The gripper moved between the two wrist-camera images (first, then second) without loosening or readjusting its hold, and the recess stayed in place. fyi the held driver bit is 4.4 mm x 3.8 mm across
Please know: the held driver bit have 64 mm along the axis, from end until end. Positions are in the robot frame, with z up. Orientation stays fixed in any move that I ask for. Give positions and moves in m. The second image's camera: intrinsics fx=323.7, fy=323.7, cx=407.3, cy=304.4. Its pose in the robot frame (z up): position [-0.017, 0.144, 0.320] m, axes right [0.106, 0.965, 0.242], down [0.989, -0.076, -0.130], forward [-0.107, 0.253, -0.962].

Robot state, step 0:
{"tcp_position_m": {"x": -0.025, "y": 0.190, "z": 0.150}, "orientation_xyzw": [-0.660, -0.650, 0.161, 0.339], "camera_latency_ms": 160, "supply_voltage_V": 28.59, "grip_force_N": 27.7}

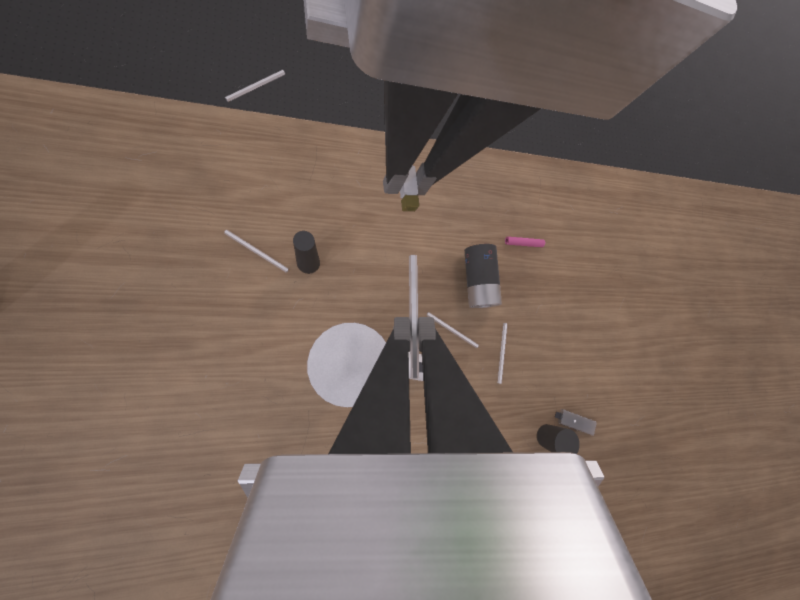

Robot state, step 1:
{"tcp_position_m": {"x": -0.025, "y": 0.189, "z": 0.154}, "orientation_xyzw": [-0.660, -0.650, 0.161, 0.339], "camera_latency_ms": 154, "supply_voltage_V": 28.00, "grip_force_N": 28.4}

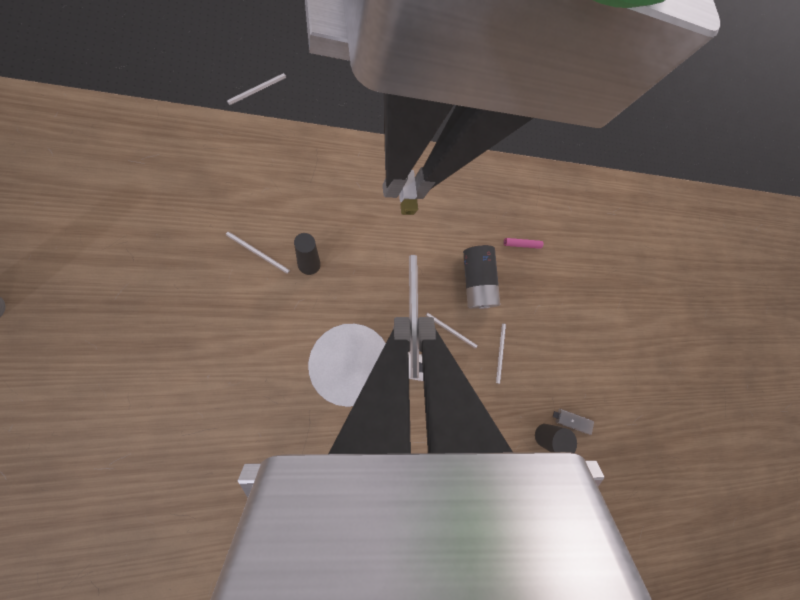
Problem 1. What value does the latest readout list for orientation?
[-0.660, -0.650, 0.161, 0.339]
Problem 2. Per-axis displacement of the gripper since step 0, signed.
{"x": 0.000, "y": -0.001, "z": 0.004}
